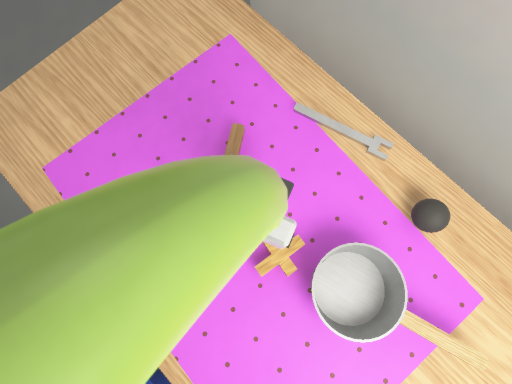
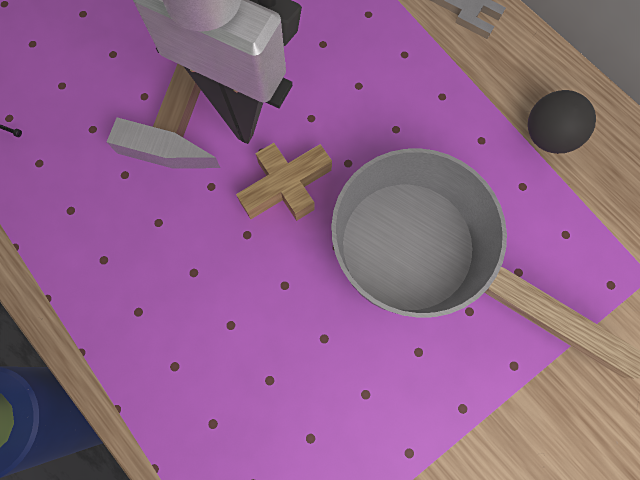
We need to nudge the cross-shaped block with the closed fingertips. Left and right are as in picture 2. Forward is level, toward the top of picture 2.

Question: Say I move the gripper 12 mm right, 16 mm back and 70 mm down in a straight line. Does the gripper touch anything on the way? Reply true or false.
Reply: true
